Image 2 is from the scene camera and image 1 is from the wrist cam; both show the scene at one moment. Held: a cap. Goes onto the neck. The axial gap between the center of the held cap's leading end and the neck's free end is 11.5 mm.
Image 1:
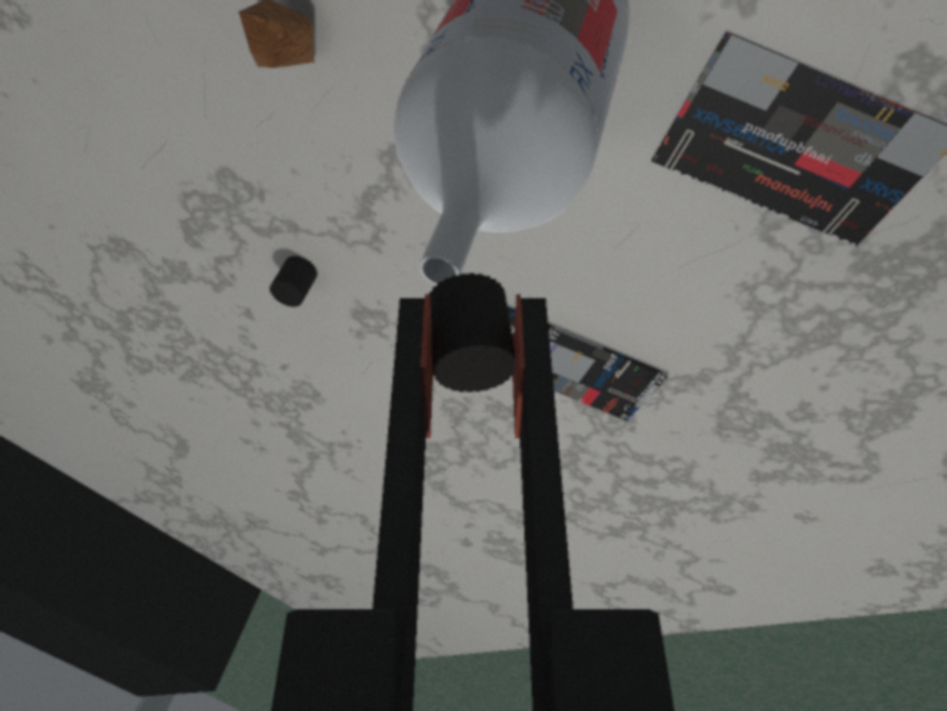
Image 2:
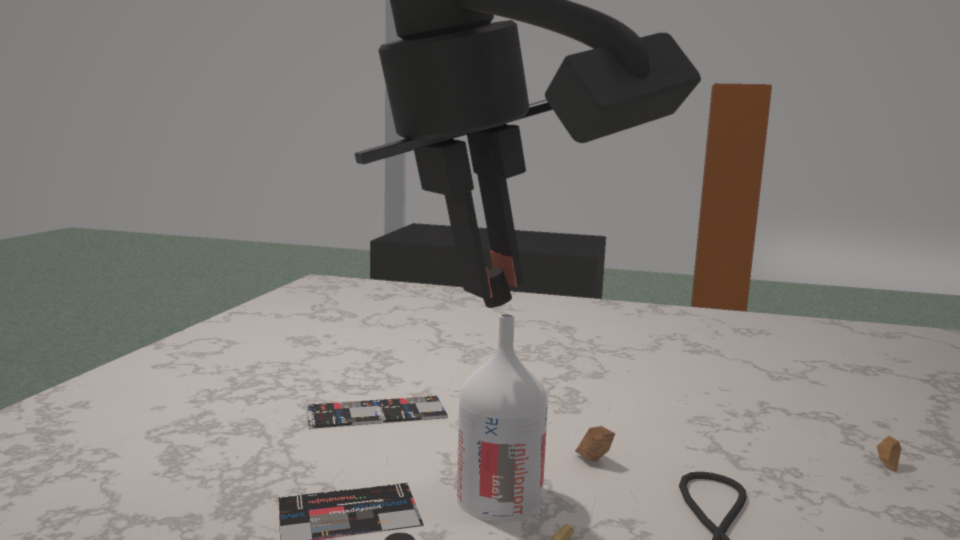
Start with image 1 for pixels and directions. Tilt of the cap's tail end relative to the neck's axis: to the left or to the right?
right

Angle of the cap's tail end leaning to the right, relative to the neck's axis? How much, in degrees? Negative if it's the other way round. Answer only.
+21

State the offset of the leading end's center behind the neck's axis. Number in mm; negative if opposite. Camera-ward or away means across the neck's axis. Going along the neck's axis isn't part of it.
-7.1

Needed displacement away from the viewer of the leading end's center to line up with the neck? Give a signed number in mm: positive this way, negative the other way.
+7.1

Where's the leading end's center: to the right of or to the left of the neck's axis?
right

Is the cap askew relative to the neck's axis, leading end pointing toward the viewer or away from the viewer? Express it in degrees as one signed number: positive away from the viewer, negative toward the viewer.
0
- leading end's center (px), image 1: [466, 298]
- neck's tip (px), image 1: [439, 271]
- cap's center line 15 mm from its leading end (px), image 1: [473, 354]
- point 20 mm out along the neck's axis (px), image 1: [413, 332]
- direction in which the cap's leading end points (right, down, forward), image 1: [-0.10, -0.82, 0.56]
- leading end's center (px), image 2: [498, 301]
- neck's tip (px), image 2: [506, 315]
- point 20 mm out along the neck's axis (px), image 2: [508, 285]
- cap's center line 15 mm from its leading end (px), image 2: [491, 279]
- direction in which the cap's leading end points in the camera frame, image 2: [0.32, 0.90, 0.29]
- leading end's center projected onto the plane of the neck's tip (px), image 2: [498, 319]
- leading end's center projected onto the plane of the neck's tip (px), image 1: [479, 264]

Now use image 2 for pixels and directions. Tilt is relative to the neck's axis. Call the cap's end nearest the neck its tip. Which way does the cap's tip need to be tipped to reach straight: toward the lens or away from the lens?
Toward the lens, by 7°.

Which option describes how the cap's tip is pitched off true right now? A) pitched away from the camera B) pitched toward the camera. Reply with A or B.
A

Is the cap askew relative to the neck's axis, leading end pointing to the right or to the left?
right

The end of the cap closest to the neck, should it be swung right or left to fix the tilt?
It should be swung left.
